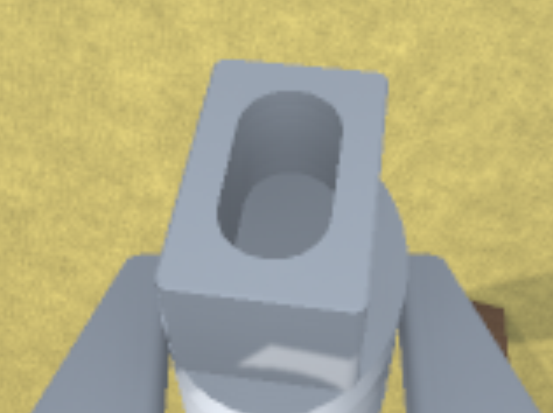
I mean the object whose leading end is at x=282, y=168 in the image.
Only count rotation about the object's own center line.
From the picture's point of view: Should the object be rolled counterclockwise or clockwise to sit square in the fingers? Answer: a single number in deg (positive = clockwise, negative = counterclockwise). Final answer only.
-8
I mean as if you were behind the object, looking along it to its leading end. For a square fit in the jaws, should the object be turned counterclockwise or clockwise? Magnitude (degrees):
clockwise, 8 degrees
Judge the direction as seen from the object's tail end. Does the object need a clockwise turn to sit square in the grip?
yes
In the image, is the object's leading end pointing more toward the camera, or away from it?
toward
